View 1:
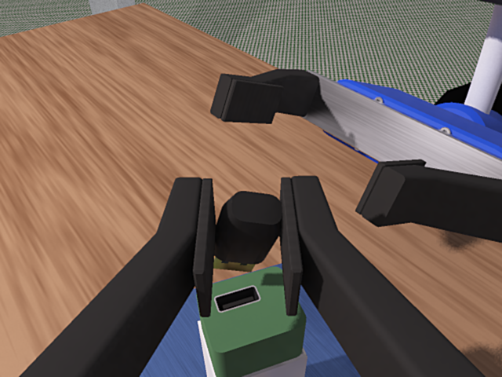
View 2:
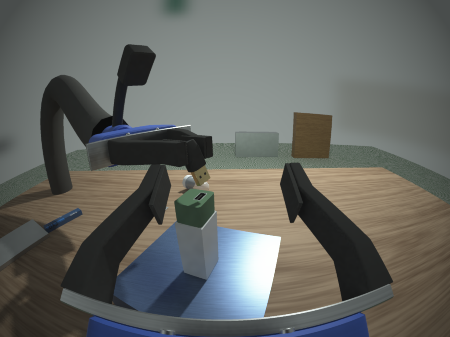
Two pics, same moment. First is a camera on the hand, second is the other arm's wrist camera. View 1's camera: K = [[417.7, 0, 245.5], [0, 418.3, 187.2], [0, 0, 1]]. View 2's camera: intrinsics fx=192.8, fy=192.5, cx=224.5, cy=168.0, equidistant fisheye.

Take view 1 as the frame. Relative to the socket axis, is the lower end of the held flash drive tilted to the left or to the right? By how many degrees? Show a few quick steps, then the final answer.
Lower end at x=231, y=263
30 mm back along its center line: x=254, y=213
If it were straight, that would be at x=225, y=184
The difference has a component of 26.1 px to the right
At about 4.21 px/mm, that's 26.1 / 4.21 = 6.2 mm
Its rear end leans asin(6.2 / 30) = 12° that way, so its lower end points to the left
Answer: Left, 12 deg

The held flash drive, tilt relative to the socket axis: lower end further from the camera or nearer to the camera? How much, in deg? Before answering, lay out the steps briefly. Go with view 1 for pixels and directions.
Lower end at x=231, y=263
30 mm back along its center line: x=254, y=213
If it were straight, that would be at x=225, y=184
The difference has a component of 24.5 px nearer to the camera
At about 2.83 px/mm, that's 24.5 / 2.83 = 8.7 mm
Its rear end leans asin(8.7 / 30) = 17° that way, so its lower end points further from the camera
Answer: Further, 17 deg

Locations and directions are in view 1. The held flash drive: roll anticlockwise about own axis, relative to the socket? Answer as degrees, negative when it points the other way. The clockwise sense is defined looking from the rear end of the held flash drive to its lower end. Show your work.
Across its lower end, its midline runs from x=210, y=261 to x=251, y=265
Matched to the socket, that would run from x=211, y=267 to x=250, y=259
So it's rolled about 19° clockwise
Answer: -19

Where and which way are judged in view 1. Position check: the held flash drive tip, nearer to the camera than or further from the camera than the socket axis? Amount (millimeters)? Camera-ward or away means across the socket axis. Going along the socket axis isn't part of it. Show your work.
View 1: lower end at x=231, y=263, socket at x=237, y=298
View 2: lower end at x=203, y=182, socket at x=200, y=196
Let g be the gap along the axis, d the offset away from view 1's camera, and s the offset to the right in view 1
s ≈ -1.2 mm
In view 1 it looks 10.0 mm out along the axis: 0.57 g + 0.82 d + 0.01 s = 10.0
In view 2 it looks 10.7 mm out along the axis: 0.9 g - 0.3 d - 0.32 s = 10.7
Solving: g = 12.6 mm, d = 3.4 mm
Answer: Further, 3.4 mm
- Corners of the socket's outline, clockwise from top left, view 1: x=214, y=297, x=254, y=286, x=260, y=299, x=219, y=312
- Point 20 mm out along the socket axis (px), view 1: x=234, y=255
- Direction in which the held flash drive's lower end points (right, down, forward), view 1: [-0.21, 0.53, 0.82]
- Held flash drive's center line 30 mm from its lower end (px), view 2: x=187, y=145
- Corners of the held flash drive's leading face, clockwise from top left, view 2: x=196, y=186, x=206, y=178, x=210, y=178, x=200, y=186
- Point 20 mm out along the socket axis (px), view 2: x=198, y=172
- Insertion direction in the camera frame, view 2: [0.01, 0.95, 0.31]
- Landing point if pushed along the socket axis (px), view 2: x=204, y=196
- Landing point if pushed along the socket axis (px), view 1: x=232, y=289
